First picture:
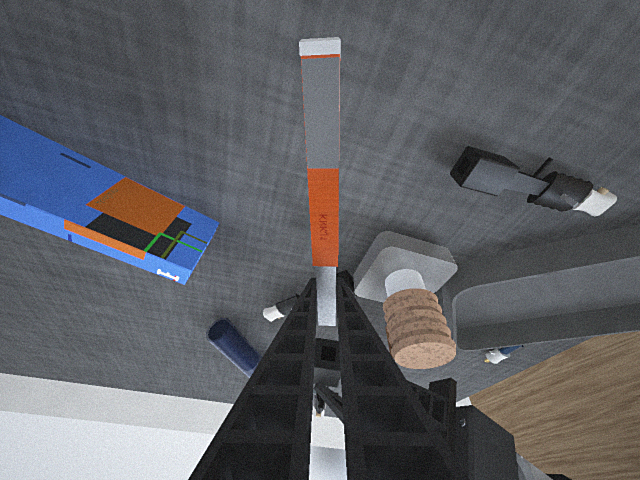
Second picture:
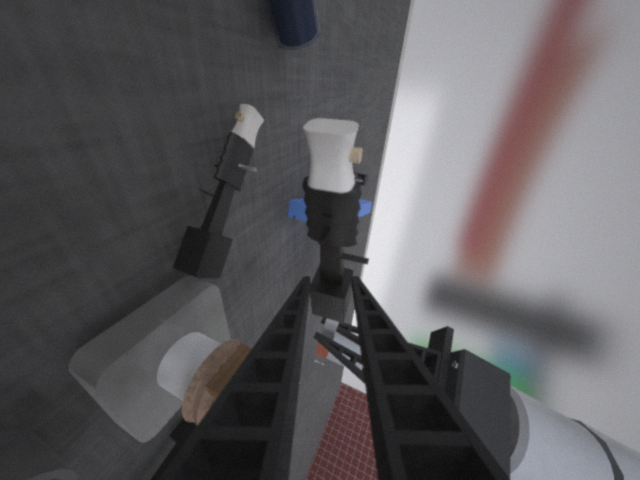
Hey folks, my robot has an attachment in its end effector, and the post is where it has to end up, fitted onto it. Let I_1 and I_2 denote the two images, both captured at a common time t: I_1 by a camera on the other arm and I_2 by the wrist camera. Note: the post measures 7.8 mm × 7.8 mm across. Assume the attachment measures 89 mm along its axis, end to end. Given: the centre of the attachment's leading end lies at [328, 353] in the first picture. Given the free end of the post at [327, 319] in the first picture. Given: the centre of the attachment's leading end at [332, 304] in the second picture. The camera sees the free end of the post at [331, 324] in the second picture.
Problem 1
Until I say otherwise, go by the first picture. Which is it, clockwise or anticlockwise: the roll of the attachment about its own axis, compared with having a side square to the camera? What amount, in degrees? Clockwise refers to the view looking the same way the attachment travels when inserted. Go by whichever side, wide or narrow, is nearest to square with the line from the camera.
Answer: 3.9 degrees clockwise
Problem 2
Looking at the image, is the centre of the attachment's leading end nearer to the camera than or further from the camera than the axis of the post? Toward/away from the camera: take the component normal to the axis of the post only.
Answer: Further
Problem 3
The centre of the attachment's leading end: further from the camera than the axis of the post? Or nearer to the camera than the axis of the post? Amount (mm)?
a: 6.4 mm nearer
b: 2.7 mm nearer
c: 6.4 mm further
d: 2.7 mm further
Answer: d
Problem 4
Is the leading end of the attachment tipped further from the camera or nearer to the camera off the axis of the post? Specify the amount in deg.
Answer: 9.0 degrees nearer
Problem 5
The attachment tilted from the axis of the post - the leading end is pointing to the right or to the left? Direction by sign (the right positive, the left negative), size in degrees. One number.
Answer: +5.3
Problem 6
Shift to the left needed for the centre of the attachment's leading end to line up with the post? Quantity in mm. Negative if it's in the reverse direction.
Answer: +0.3
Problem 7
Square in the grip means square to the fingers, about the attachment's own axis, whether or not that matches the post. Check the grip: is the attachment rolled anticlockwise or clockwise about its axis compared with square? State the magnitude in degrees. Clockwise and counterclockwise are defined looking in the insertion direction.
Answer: 17.8 degrees clockwise
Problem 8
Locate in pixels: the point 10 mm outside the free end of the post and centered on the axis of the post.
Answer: [327, 333]
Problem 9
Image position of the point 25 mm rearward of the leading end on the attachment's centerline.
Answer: [325, 372]
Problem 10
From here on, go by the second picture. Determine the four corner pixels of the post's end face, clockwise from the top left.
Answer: [327, 316], [339, 321], [335, 332], [323, 327]
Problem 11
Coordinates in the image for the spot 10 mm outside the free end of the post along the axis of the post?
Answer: [332, 319]
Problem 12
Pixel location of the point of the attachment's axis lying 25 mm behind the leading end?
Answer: [331, 275]
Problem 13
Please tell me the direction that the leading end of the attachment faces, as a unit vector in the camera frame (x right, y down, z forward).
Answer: [0.04, 0.69, 0.72]
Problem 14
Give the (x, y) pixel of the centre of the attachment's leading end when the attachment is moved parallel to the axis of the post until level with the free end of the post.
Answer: [327, 323]
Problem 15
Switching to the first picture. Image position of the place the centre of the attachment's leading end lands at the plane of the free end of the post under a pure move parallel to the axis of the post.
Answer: [327, 314]
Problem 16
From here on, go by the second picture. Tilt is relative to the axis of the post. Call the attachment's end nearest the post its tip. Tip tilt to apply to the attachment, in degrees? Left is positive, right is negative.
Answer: +8.1°
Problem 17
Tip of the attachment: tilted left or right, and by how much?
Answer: Right by 8.1°
